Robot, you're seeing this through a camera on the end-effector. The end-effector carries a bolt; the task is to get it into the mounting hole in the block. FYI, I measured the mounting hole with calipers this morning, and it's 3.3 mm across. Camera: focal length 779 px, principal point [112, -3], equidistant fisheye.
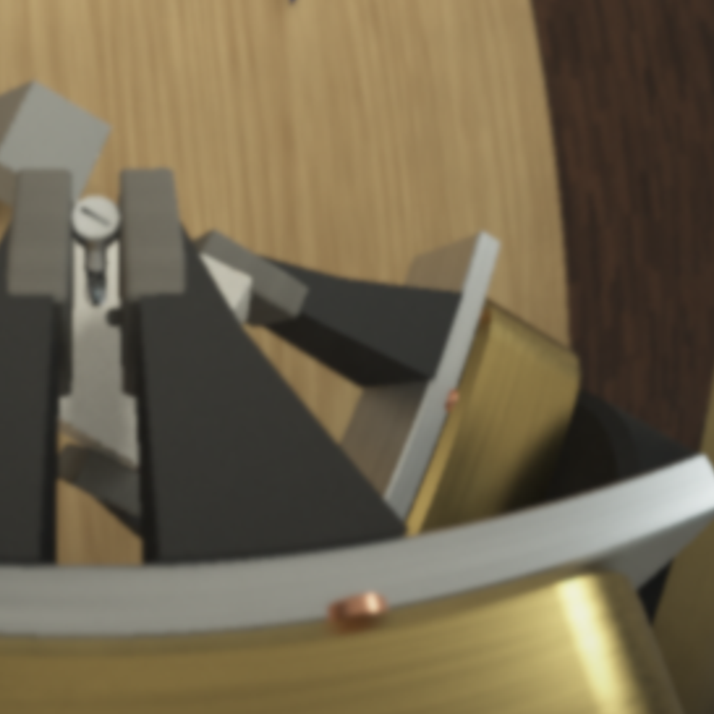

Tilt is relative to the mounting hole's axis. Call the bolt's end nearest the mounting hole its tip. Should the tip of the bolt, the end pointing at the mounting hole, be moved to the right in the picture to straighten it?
Yes
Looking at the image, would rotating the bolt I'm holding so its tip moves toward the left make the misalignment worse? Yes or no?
Yes
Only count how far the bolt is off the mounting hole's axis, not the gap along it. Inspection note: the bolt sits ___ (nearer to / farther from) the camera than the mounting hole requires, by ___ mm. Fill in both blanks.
Nearer to, 1.3 mm
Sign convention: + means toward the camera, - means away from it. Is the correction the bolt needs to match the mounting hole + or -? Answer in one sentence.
The correction is -.
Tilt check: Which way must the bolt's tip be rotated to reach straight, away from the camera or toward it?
The tip must be rotated 2.1° toward the camera.
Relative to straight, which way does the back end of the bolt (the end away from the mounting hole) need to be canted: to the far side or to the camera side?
Far side
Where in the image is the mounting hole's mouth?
[115, 316]
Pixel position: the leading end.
[96, 297]
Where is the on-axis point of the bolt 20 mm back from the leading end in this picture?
[95, 234]
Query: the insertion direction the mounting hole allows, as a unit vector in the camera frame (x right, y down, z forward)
[0.11, 0.69, 0.71]
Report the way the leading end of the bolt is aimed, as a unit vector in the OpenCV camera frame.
[-0.01, 0.69, 0.72]
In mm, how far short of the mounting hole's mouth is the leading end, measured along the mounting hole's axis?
12.4 mm
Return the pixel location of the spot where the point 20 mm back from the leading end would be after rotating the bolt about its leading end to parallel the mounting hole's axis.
[74, 233]
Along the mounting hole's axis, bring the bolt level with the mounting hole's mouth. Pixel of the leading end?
[106, 327]
